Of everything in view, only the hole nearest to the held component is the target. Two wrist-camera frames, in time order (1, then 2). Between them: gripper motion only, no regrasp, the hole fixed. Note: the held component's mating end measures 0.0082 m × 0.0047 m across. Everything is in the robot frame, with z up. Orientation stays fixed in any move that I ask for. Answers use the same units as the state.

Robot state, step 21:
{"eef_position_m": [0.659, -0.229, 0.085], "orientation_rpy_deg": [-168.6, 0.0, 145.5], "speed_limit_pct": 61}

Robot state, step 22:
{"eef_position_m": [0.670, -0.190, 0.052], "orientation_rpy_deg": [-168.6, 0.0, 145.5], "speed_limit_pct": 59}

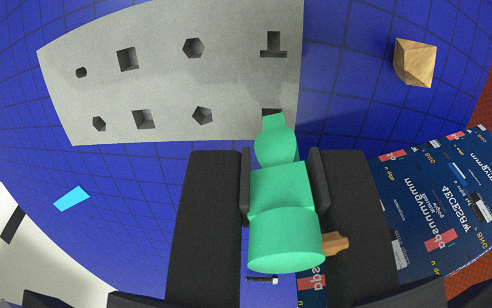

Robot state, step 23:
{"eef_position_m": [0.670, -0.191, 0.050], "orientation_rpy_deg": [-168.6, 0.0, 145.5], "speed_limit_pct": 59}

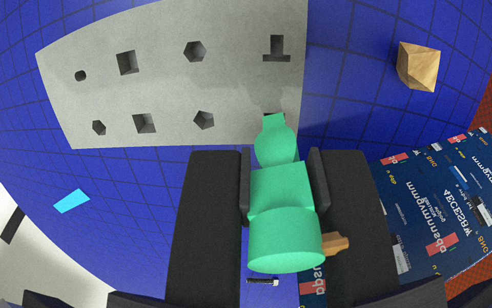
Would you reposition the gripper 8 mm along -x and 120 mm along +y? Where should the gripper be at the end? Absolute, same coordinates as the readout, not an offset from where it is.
[0.662, -0.071, 0.050]

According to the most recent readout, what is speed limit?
59%

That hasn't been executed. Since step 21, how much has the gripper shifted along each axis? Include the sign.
[0.011, 0.038, -0.035]
